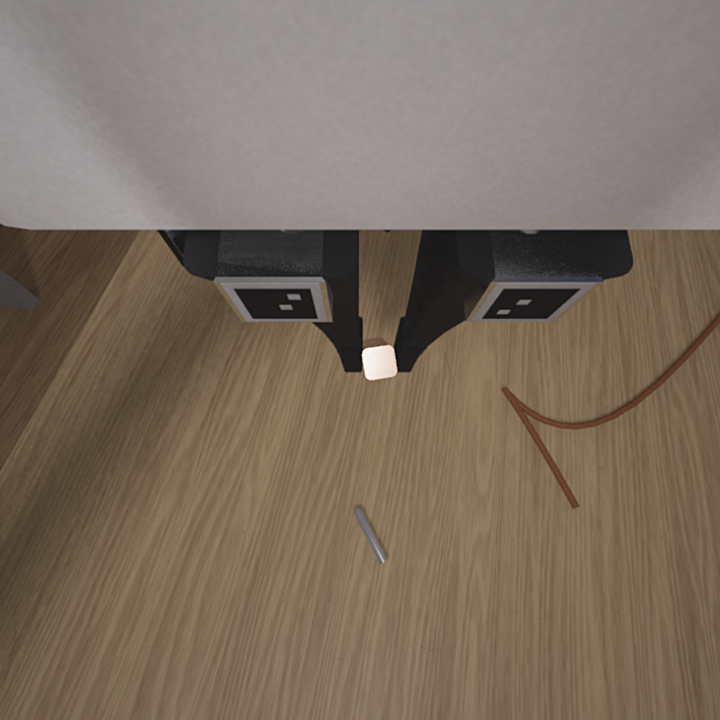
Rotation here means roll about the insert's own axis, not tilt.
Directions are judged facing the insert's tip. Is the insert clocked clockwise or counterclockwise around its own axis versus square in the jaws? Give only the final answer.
Clockwise
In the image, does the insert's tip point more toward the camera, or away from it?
Away
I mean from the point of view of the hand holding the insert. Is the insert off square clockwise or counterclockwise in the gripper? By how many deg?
9 deg counterclockwise
